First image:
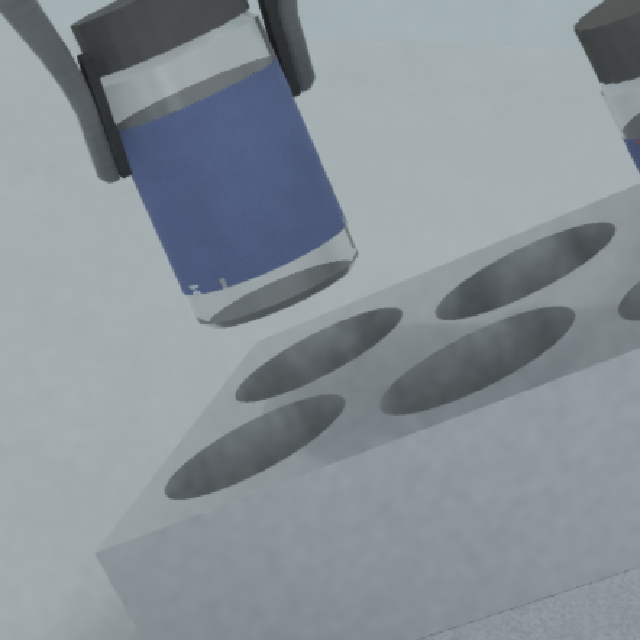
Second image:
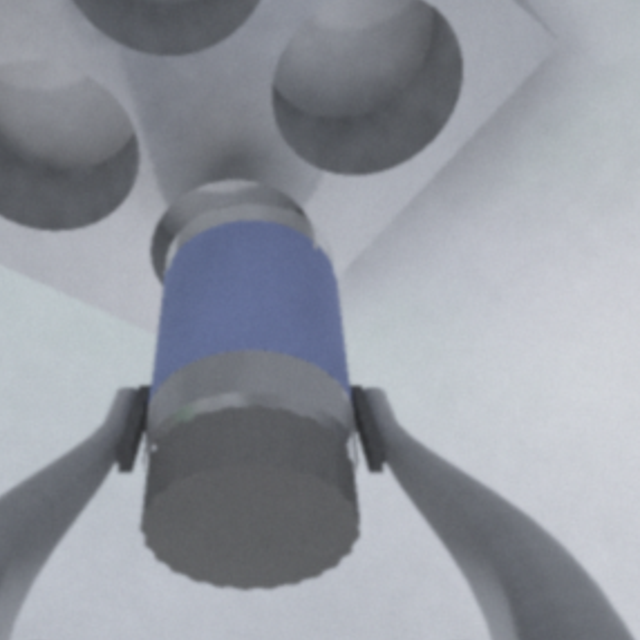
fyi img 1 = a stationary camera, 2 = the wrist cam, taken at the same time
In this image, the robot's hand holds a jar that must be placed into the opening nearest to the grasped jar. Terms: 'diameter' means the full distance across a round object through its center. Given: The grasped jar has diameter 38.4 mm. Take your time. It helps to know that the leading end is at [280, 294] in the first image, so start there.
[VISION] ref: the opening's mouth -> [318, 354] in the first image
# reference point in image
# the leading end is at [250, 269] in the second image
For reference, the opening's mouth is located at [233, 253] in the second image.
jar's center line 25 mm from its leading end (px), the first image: [234, 189]
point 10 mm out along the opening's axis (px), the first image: [297, 315]
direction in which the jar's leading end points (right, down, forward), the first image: [0.41, 0.89, 0.18]
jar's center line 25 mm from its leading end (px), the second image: [250, 343]
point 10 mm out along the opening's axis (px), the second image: [236, 278]
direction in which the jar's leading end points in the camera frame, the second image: [0.00, -0.72, 0.70]
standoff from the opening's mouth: 17.9 mm
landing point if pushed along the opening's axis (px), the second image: [244, 224]
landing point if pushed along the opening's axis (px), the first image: [317, 364]
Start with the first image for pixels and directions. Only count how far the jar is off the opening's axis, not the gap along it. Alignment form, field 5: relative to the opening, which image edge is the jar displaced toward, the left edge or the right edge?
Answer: Left edge
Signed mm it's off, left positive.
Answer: 1.1 mm
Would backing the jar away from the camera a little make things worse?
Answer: No
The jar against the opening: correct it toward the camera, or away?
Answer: away
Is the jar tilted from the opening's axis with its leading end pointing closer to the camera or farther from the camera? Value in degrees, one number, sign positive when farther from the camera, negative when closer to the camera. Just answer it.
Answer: -0.7
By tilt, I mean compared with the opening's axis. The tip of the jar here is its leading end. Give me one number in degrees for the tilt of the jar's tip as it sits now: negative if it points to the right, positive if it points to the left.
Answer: +4.4°
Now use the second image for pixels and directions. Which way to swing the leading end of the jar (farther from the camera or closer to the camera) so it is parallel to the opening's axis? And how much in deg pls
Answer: 0.6 degrees closer
